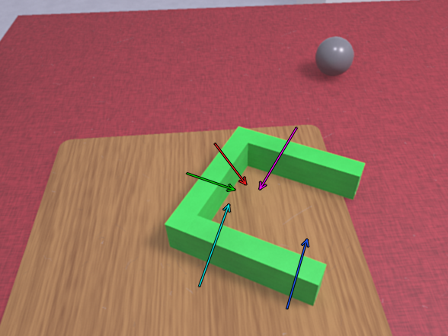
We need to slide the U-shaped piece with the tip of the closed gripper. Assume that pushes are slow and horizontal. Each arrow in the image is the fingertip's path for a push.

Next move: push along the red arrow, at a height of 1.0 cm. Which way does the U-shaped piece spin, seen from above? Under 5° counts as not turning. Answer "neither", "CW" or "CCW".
CW
